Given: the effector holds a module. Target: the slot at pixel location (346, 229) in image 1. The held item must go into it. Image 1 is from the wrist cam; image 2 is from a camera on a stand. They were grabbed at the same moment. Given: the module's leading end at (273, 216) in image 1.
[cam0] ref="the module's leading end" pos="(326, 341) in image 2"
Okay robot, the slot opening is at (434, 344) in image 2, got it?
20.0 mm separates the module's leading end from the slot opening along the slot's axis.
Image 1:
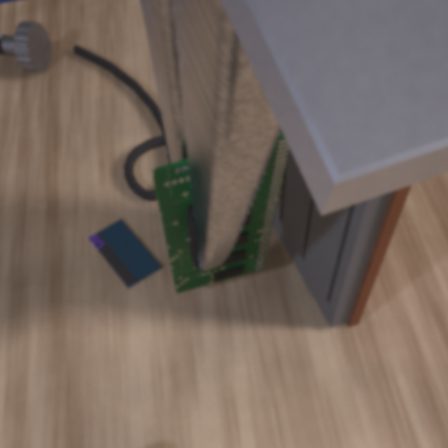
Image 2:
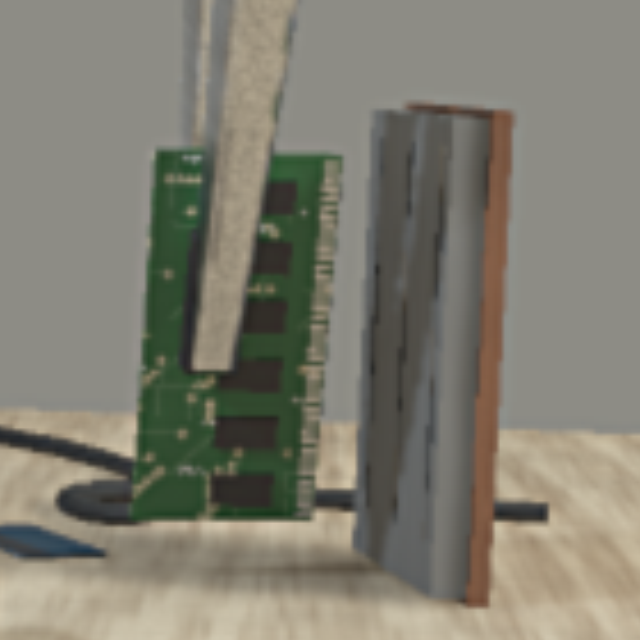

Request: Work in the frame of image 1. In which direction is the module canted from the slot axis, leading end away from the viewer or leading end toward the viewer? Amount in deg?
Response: 2.9° toward
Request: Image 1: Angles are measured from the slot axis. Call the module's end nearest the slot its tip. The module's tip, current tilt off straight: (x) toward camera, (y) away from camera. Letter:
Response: x
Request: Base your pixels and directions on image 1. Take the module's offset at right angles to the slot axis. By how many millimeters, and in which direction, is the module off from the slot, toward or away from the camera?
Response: 12.8 mm away from the camera
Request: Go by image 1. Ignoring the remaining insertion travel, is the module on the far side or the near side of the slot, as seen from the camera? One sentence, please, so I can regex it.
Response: It is on the far side.
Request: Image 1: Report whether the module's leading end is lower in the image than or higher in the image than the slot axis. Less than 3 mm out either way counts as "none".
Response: Higher
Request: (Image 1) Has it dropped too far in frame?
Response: No
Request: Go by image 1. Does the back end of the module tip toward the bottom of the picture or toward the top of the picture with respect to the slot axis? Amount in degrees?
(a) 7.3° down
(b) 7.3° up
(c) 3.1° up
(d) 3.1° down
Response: c
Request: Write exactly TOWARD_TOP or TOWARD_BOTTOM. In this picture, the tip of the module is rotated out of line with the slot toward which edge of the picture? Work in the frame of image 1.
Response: TOWARD_BOTTOM
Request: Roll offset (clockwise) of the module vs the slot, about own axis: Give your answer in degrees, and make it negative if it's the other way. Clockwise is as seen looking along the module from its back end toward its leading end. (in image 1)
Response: 14.0
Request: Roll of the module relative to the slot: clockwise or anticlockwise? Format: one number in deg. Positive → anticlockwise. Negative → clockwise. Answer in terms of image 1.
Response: -14.0
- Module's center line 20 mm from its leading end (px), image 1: (222, 230)
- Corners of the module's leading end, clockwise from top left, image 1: (290, 134), (292, 139), (263, 267), (262, 264)
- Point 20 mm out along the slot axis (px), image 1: (294, 247)
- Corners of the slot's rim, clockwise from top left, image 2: (441, 150), (444, 151), (426, 537), (423, 535)
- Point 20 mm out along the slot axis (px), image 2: (347, 342)
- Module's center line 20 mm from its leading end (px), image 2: (239, 339)
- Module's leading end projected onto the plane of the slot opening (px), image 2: (411, 343)
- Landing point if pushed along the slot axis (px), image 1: (323, 199)
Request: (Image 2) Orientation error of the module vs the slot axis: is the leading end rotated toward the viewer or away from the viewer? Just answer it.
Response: Toward
